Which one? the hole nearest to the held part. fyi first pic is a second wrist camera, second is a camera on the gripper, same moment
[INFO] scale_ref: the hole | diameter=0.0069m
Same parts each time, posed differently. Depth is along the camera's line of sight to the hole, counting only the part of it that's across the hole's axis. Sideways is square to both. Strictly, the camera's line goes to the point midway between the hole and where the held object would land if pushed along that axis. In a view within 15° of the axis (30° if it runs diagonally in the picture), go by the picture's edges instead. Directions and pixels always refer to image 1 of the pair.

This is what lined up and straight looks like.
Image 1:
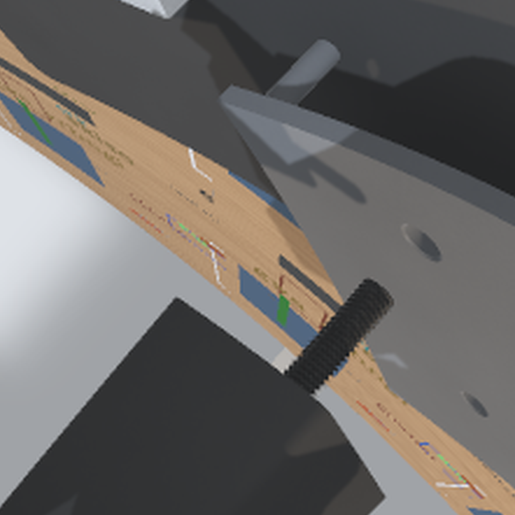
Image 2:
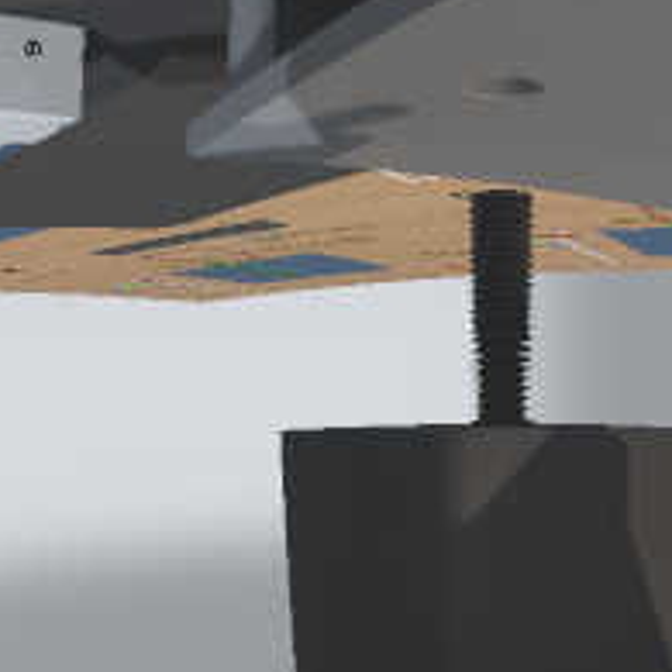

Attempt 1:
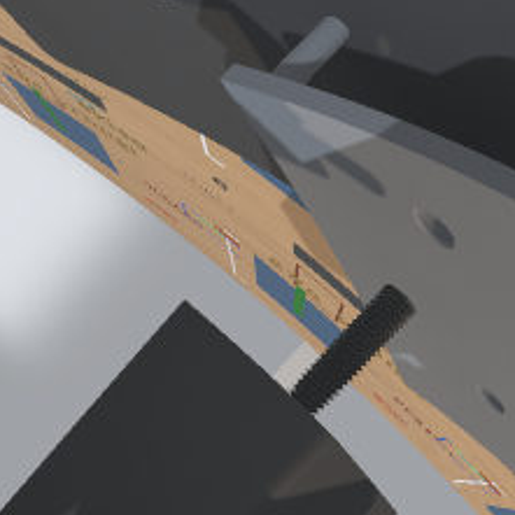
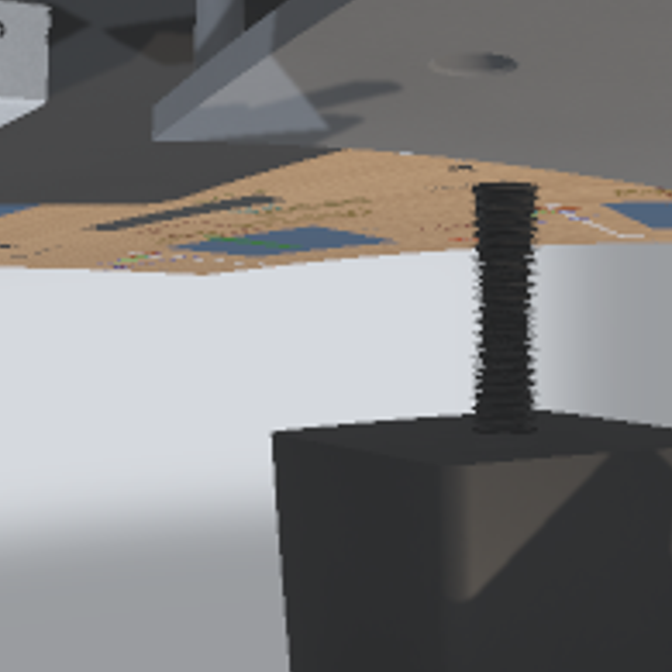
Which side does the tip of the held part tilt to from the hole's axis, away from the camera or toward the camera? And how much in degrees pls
3° toward
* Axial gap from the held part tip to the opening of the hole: 11.4 mm
